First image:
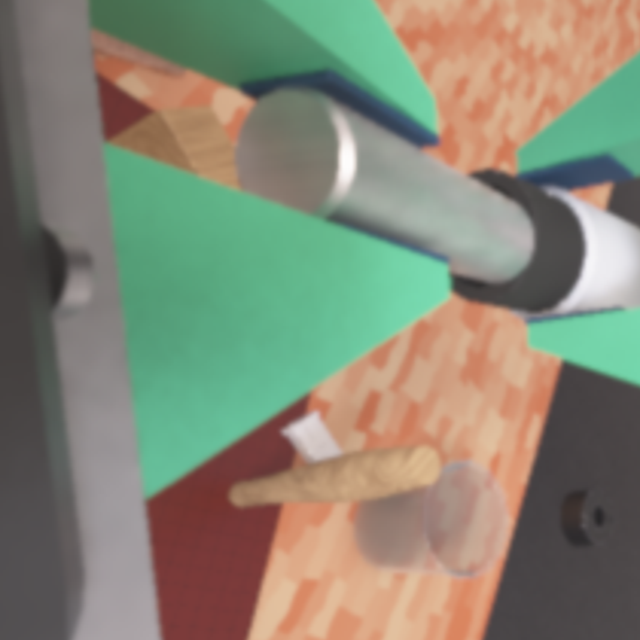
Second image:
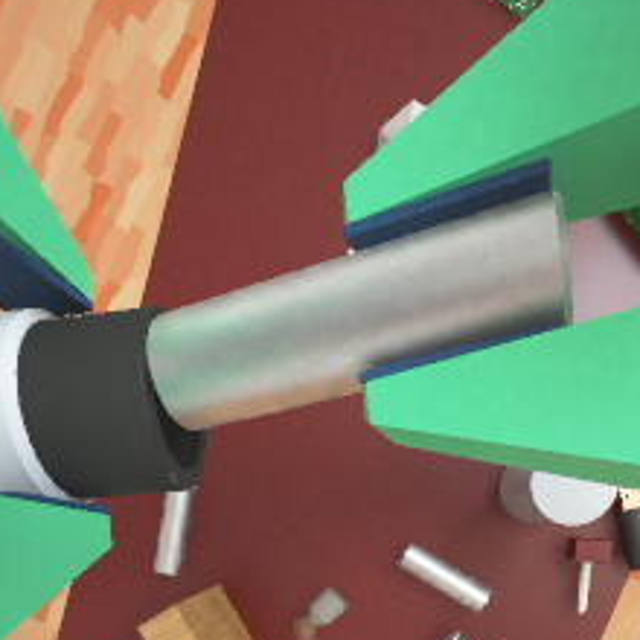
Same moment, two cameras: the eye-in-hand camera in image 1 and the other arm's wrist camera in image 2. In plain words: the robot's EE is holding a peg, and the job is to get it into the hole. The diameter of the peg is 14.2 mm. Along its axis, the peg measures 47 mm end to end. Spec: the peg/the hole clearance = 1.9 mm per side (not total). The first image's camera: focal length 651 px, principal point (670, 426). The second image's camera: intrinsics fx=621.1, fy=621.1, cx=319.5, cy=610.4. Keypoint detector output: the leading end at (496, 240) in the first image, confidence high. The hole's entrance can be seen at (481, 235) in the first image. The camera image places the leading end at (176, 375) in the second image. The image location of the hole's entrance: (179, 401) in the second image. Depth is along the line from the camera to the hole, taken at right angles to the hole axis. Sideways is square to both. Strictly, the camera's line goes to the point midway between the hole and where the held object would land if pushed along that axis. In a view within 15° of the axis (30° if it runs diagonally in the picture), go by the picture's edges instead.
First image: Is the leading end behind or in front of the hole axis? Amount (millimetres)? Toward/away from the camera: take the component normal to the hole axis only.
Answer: In front, 5.1 mm
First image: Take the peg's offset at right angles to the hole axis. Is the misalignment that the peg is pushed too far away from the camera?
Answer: No
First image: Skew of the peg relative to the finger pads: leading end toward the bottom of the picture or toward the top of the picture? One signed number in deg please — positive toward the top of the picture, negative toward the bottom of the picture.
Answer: 0
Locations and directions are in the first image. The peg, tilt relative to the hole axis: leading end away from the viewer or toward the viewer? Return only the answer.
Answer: Away
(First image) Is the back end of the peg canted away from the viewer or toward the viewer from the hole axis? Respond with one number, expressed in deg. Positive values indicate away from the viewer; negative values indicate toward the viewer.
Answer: -13
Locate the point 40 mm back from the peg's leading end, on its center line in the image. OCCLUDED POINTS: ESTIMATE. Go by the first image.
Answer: (333, 174)
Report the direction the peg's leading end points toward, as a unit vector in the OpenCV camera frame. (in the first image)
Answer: [0.20, -0.09, 0.98]
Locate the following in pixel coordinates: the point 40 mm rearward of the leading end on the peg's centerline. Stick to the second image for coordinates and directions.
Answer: (498, 286)
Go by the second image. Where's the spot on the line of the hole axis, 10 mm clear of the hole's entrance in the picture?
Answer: (250, 394)
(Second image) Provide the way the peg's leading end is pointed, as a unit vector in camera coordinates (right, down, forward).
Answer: [-0.93, 0.10, 0.36]
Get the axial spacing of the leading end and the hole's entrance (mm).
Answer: 1.6 mm
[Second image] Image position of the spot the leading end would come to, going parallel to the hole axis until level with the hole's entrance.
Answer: (164, 376)
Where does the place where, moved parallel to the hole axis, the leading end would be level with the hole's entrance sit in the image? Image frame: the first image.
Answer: (502, 242)
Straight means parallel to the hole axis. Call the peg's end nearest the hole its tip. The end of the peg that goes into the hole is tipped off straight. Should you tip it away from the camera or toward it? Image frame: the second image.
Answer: toward
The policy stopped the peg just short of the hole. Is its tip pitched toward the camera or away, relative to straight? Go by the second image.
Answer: Its tip is pitched away from the camera.
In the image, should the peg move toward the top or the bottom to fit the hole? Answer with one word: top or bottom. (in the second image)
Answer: bottom
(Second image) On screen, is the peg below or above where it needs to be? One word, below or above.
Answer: above
